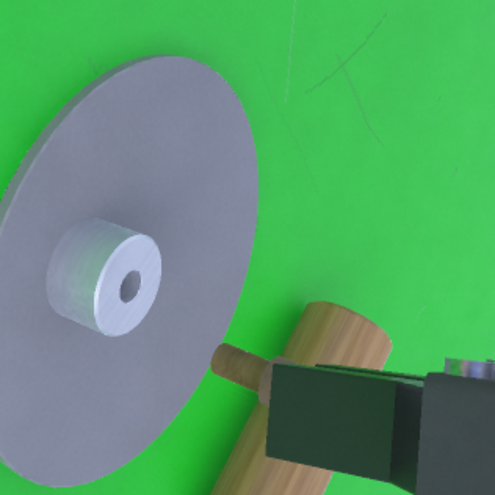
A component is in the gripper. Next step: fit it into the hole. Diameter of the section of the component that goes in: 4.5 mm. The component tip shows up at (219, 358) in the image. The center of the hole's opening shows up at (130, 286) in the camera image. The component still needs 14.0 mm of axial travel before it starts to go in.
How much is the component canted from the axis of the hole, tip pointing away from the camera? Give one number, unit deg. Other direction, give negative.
0

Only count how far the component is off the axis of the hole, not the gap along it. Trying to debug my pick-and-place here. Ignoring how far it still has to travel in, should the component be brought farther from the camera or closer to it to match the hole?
Closer

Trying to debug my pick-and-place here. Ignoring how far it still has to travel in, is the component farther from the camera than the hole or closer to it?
Farther
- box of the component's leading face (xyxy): [210, 342, 228, 373]
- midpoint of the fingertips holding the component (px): (300, 407)
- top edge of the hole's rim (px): (137, 271)
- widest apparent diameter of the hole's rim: 34 px
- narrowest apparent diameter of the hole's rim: 19 px
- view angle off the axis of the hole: 57 deg
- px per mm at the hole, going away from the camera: 3.9
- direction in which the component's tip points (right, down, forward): [-0.78, -0.25, 0.58]
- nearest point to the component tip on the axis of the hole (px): (213, 320)
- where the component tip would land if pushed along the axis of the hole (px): (138, 323)
